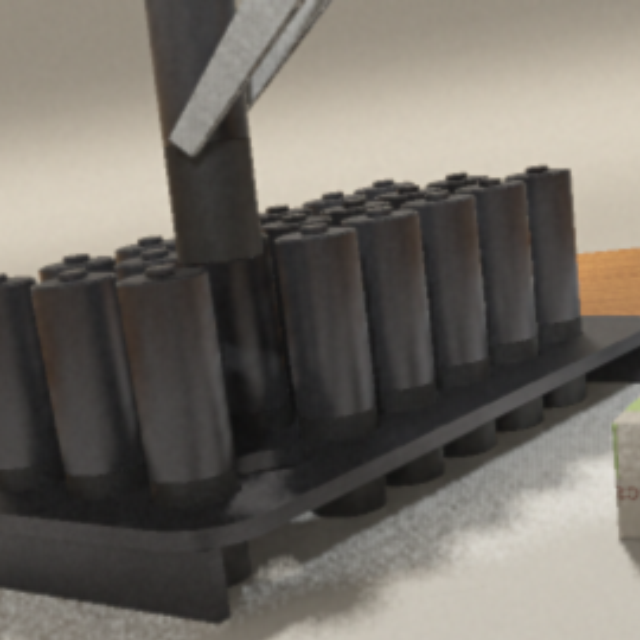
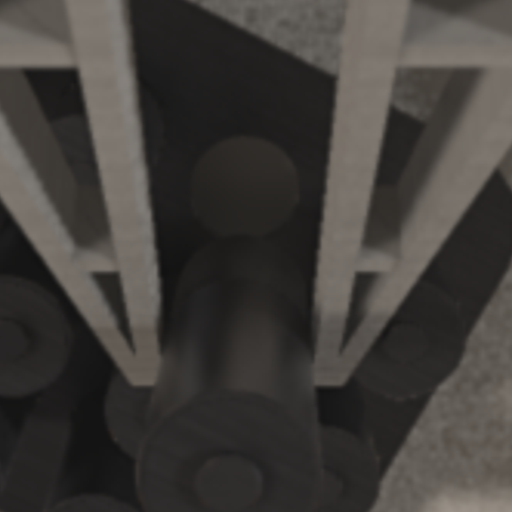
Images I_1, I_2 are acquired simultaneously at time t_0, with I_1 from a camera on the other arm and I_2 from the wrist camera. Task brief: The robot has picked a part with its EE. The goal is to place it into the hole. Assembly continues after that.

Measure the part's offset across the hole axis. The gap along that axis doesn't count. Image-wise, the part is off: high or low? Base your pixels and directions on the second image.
Low
